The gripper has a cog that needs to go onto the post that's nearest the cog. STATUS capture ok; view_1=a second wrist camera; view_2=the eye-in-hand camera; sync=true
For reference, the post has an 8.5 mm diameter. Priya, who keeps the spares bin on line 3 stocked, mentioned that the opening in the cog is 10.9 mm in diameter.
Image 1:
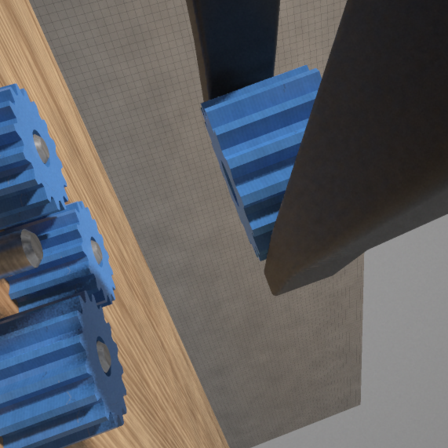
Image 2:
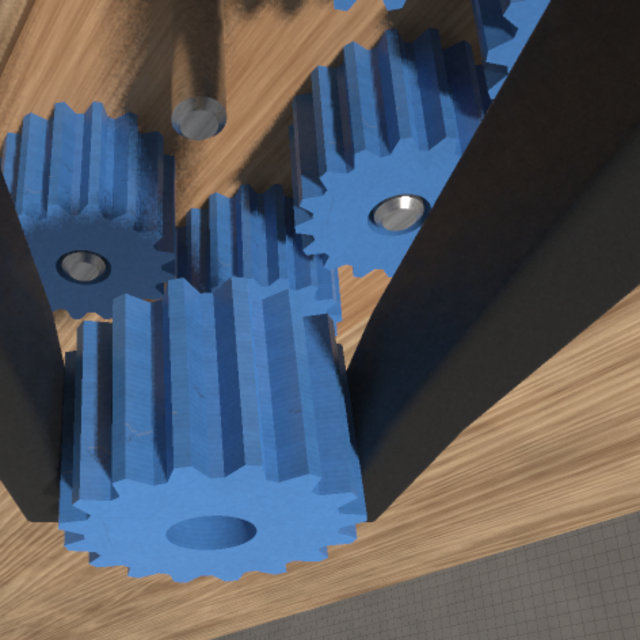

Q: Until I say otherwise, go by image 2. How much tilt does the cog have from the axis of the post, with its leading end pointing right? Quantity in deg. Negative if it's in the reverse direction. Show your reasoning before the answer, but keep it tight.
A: Leading end at (202, 367)
20 mm back along its center line: (209, 505)
If it were straight, that would be at (204, 509)
The difference has a component of 5.3 px right
At about 8.16 px/mm, that's 5.3 / 8.16 = 0.6 mm
Its tail end leans asin(0.6 / 20) = 2° that way, so its leading end points left
Answer: -2
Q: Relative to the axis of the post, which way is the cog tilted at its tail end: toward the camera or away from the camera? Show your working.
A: If it were straight, the cog would be seen about 60° from end-on
It's seen about 56° from end-on
Its tail end leans 60 - 56 = 4° toward the camera, so its leading end points away from the camera
Answer: toward
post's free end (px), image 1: (36, 246)
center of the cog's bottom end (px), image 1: (229, 183)
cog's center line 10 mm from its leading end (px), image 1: (272, 167)
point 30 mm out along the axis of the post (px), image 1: (174, 202)
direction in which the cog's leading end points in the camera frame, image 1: [-0.93, 0.36, -0.06]
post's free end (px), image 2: (199, 125)
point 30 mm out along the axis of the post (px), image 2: (201, 290)
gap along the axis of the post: 42.7 mm
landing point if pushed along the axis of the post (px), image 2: (199, 122)
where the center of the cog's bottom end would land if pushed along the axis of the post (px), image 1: (35, 245)
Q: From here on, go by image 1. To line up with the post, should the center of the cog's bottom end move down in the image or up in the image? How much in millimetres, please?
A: down, 0.3 mm
